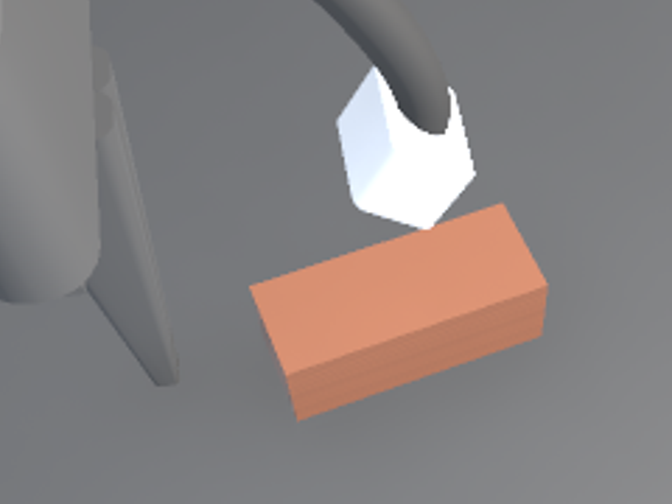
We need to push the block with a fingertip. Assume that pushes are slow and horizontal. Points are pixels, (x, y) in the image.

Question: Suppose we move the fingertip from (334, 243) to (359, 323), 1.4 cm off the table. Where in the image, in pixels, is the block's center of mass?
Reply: (400, 312)

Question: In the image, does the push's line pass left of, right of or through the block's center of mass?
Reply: Left of it

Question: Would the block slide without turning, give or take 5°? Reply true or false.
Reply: false
